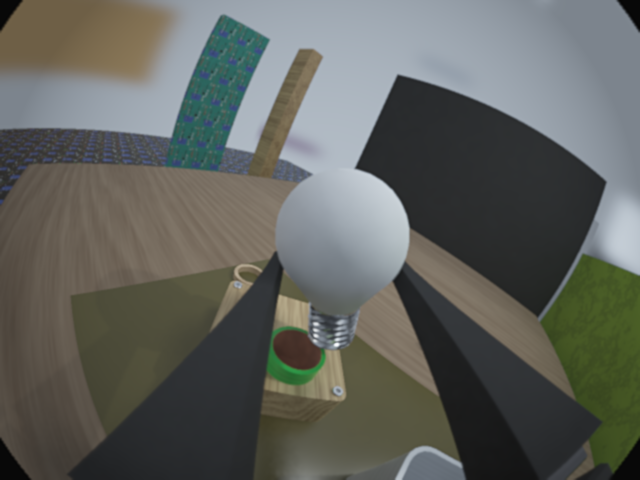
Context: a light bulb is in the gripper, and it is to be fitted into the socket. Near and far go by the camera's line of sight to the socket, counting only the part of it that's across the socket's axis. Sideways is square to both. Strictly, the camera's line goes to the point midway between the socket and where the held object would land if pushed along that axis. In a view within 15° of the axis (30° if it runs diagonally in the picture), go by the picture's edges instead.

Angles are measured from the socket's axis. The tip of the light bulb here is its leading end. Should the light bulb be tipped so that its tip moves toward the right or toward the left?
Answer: Its tip should move toward the left.
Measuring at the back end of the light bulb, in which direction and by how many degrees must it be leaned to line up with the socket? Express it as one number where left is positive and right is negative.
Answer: -18.2°
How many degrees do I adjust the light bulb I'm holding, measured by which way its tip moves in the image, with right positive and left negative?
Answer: -18.2°
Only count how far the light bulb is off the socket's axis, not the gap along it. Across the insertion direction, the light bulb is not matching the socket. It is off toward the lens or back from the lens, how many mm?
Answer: Back from the lens, 17.7 mm.
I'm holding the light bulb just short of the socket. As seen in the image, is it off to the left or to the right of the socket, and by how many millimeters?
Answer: To the right, 10.9 mm
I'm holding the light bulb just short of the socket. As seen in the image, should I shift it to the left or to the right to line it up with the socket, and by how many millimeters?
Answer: To the left, 10.9 mm
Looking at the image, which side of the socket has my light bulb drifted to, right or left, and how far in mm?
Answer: Right, 10.9 mm
